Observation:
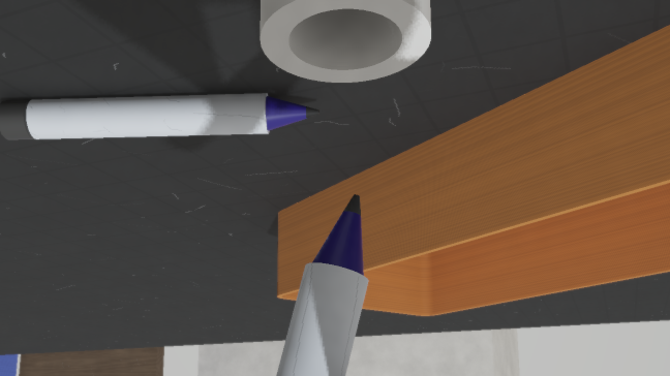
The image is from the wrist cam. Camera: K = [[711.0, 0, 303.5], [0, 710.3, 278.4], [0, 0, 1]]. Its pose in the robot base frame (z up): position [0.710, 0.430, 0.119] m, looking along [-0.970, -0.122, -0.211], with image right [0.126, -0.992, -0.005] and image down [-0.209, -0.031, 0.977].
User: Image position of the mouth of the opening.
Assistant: (345, 41)

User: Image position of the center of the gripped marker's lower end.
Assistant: (356, 195)

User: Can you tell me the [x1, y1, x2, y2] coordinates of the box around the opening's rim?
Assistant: [288, 8, 402, 70]

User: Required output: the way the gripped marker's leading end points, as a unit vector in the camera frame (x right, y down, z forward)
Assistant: [0.25, -0.95, 0.21]

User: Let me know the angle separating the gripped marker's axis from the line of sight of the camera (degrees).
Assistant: 70.5°

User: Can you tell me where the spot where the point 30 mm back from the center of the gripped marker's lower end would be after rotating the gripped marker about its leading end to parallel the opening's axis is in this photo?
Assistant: (358, 328)

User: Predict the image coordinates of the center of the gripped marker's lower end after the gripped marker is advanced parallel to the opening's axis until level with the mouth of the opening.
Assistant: (356, 149)

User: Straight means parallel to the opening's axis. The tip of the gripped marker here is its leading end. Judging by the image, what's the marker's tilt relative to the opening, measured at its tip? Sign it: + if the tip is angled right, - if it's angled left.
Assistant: 14.1°

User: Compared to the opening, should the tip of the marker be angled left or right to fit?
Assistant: Left.

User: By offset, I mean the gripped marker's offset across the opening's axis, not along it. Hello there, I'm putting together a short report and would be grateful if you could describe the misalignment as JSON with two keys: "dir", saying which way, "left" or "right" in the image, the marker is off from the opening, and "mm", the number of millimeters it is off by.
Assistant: {"dir": "right", "mm": 1.9}

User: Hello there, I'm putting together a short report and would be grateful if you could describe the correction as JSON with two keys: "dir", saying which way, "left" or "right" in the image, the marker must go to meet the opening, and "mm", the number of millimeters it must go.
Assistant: {"dir": "left", "mm": 1.9}

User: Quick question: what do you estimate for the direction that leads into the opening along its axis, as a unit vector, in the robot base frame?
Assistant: [0.00, 0.00, -1.00]

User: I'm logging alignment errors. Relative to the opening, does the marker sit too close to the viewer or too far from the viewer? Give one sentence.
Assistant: It sits too far from the viewer.

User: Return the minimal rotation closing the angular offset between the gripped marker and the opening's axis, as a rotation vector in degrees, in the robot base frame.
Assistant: [14, 2, 0]

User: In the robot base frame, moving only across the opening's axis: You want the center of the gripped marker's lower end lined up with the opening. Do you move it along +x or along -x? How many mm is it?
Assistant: +x, 44.4 mm

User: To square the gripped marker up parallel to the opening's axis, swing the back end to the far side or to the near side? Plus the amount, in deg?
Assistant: Far side, 1.2°

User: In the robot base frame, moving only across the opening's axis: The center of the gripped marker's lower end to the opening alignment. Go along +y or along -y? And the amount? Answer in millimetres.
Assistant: +y, 10.7 mm
